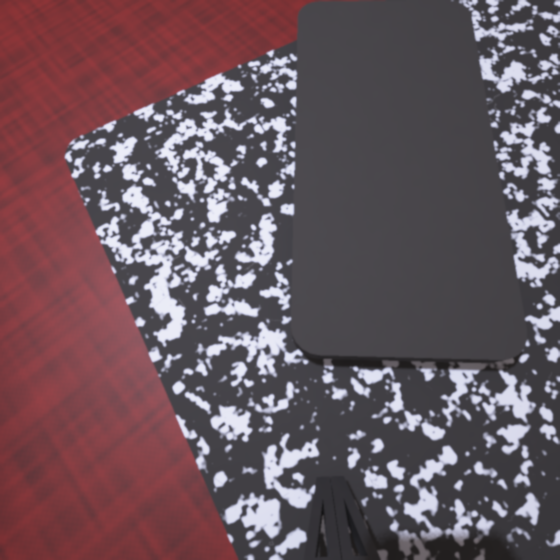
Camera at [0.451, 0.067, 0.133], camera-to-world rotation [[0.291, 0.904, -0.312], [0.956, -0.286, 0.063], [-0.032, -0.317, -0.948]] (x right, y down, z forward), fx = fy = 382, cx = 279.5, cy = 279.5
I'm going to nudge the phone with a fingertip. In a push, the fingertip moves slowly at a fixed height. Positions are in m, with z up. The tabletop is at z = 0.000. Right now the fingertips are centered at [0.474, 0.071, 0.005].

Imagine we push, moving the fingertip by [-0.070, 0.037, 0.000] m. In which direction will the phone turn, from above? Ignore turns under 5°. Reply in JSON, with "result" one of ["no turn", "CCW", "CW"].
{"result": "no turn"}

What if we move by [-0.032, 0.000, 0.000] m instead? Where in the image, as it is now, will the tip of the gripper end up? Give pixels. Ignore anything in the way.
[296, 376]

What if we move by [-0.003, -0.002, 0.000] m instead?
[319, 477]

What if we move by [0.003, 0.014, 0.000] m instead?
[378, 477]
